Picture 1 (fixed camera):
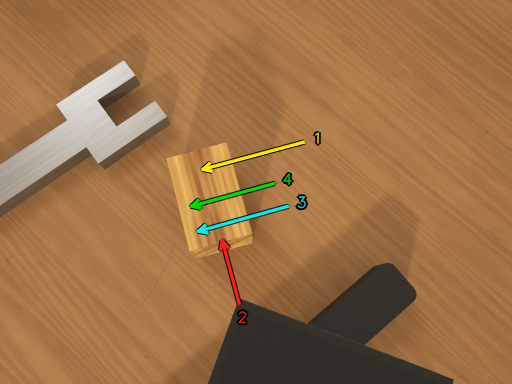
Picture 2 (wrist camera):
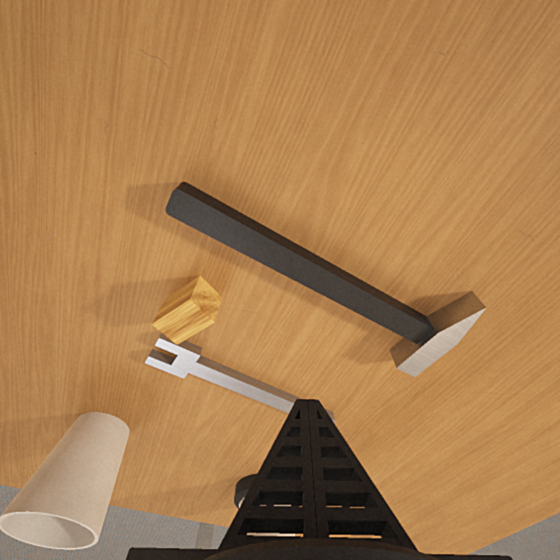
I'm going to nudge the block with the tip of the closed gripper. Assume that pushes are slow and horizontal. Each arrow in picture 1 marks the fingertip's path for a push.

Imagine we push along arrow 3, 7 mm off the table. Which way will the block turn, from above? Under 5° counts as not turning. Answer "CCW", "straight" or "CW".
CW
